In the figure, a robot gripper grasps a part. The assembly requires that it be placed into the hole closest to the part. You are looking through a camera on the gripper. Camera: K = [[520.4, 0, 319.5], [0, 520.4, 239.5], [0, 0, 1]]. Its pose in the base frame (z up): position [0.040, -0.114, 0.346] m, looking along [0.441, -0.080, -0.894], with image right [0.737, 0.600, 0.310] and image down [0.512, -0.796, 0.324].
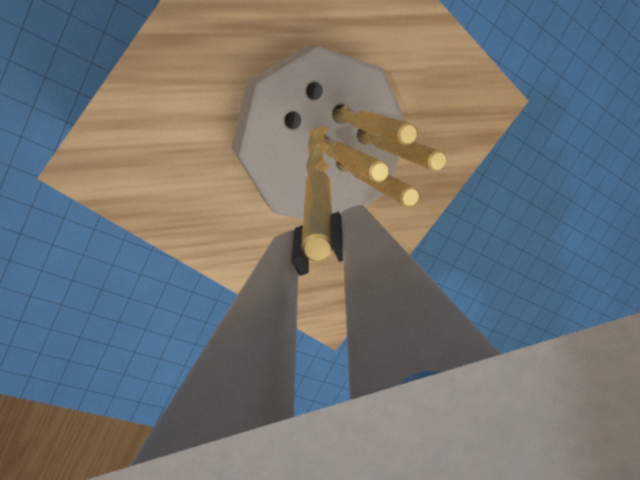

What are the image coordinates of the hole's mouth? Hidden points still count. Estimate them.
[293, 120]
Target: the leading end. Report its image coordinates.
[318, 131]
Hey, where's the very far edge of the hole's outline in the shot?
[301, 124]
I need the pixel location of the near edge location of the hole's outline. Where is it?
[285, 117]
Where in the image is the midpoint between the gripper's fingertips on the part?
[319, 226]
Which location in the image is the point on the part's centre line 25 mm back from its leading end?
[318, 158]
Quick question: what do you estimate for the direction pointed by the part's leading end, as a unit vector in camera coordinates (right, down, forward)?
[0.00, -0.49, 0.87]
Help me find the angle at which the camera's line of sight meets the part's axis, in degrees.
18
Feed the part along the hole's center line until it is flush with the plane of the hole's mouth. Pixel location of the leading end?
[293, 120]
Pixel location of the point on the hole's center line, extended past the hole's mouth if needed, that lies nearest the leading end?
[318, 131]
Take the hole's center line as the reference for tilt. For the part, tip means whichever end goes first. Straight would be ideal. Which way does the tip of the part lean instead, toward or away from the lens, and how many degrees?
Away from the lens, 12°
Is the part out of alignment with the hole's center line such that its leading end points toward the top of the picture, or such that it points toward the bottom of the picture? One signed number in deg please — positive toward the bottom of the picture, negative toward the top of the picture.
-16
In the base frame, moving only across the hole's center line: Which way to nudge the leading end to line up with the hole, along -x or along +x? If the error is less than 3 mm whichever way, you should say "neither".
neither
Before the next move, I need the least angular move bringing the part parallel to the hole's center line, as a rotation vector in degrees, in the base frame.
[-19, 8, 0]
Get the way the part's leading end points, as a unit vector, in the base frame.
[0.13, 0.32, -0.94]
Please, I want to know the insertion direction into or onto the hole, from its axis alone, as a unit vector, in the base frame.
[0.00, 0.00, -1.00]
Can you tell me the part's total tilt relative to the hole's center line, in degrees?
20
